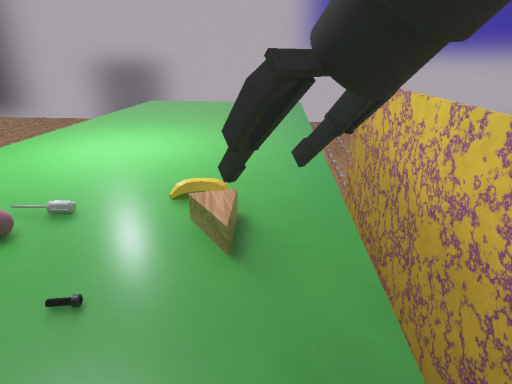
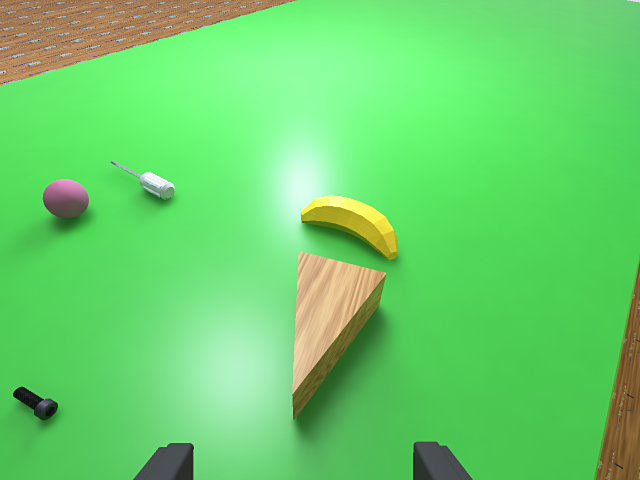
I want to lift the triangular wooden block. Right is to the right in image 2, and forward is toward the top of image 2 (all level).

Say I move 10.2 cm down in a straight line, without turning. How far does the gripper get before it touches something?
All the way
